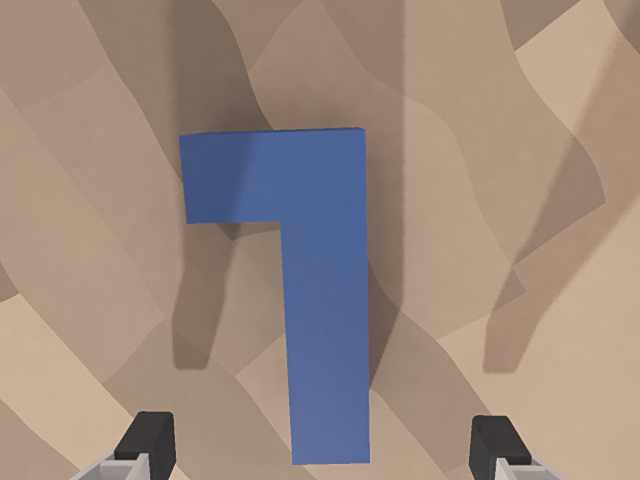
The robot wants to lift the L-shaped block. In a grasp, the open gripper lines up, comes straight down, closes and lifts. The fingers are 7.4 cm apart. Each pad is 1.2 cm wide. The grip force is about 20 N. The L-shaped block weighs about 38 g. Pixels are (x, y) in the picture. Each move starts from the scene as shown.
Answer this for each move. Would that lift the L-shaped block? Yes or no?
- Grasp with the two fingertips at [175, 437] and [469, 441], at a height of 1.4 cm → Yes
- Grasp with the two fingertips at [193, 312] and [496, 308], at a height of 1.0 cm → Yes
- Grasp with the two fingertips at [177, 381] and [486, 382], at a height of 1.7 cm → Yes
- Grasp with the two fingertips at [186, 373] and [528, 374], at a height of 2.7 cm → No
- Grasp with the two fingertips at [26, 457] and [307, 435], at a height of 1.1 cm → No
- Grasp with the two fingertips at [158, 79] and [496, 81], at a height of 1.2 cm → No
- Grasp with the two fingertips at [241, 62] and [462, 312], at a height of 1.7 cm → No
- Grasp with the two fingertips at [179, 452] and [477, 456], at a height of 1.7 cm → Yes
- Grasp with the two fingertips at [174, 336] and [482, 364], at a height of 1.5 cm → Yes
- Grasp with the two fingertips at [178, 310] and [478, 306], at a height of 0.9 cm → Yes
